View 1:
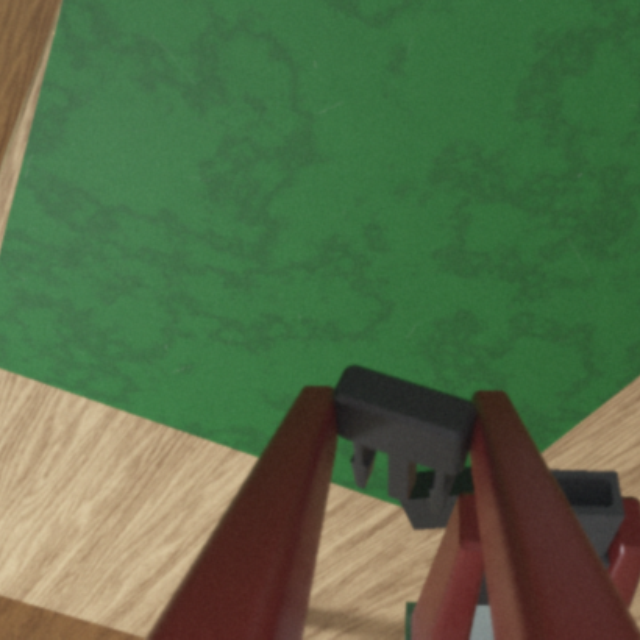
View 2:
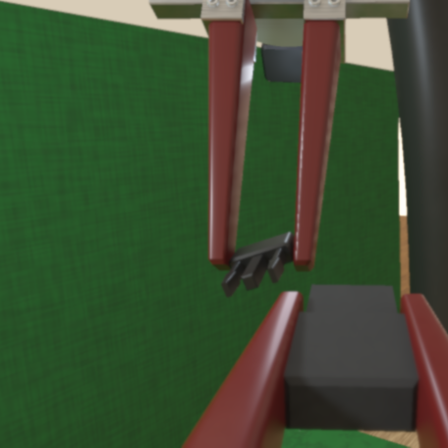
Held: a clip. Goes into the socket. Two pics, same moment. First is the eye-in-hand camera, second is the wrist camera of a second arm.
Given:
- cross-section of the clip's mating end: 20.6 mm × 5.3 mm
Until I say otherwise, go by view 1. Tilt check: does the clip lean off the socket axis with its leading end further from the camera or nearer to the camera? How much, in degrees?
0°
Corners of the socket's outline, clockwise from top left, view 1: (509, 476), (609, 478), (614, 507), (511, 504)
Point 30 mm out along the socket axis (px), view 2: (352, 266)
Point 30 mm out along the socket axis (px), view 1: (588, 418)
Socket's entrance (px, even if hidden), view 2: (351, 300)
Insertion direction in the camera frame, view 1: [0.00, 0.65, 0.76]
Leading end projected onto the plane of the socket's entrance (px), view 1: (401, 500)
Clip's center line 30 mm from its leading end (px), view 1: (403, 413)
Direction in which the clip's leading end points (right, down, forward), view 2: [-0.03, 0.26, -0.96]
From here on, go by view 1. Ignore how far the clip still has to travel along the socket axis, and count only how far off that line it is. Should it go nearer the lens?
No
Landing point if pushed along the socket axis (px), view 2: (246, 289)
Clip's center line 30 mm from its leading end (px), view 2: (265, 253)
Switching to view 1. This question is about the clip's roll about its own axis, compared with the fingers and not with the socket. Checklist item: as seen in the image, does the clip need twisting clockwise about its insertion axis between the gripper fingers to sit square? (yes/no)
No
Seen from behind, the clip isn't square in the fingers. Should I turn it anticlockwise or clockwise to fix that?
anticlockwise
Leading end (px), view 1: (402, 489)
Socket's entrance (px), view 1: (561, 491)
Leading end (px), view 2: (249, 282)
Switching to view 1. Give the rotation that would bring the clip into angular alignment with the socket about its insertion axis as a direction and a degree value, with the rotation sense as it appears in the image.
anticlockwise 19 deg
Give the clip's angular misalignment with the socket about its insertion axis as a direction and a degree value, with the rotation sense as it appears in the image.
clockwise 19 deg
